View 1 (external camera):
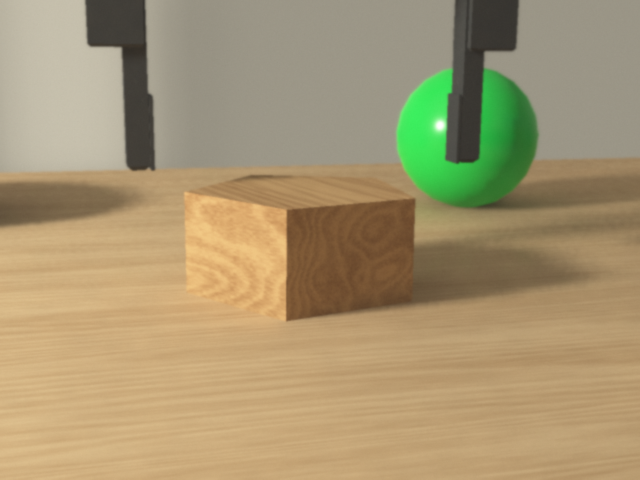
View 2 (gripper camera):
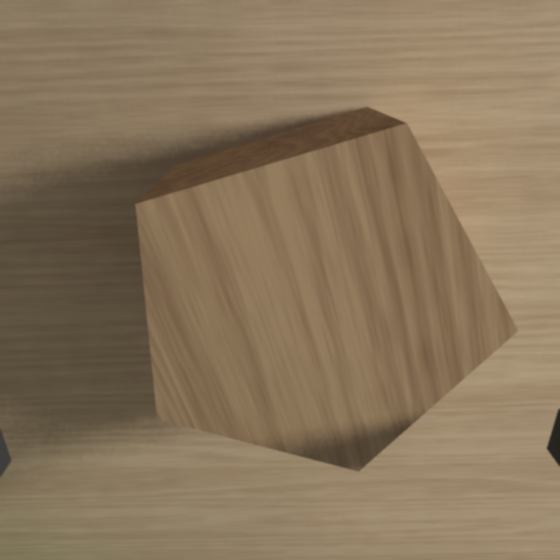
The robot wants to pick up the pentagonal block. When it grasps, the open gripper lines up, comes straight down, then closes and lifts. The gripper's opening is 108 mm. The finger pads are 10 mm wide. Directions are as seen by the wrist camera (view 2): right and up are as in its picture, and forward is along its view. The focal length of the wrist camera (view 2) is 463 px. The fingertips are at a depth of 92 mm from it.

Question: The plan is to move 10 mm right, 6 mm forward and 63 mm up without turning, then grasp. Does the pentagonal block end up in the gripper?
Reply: No
